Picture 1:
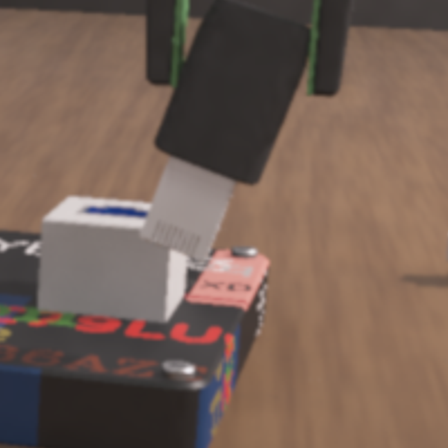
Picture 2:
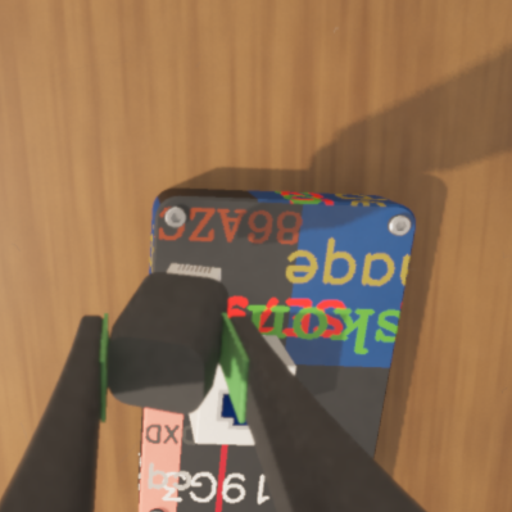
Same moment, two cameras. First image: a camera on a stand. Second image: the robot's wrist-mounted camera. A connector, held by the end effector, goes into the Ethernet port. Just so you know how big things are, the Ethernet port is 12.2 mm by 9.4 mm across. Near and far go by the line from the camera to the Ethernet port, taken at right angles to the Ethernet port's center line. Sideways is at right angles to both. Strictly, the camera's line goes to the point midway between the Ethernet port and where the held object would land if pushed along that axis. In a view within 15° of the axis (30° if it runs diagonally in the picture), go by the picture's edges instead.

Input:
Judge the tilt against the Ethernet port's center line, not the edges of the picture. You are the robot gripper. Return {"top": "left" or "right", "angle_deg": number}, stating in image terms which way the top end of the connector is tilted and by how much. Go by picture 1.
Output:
{"top": "right", "angle_deg": 17.4}
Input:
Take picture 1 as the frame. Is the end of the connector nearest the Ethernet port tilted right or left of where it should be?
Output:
left
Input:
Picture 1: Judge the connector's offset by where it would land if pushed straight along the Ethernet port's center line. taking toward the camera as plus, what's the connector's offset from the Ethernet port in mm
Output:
+37.0 mm
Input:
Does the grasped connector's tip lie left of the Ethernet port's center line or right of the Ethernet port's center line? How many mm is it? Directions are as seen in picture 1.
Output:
right, 10.1 mm
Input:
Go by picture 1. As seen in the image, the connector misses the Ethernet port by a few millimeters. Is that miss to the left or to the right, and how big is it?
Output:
To the right, 10.1 mm
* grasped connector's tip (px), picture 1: (172, 246)
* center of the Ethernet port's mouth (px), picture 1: (117, 212)
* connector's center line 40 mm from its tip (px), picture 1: (262, 21)
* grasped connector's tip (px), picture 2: (195, 278)
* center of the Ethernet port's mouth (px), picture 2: (245, 406)
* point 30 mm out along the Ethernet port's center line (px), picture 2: (280, 495)
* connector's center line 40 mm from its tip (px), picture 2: (155, 370)
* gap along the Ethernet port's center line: 1.9 mm
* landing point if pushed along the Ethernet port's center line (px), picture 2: (194, 275)
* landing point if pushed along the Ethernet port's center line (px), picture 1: (172, 258)
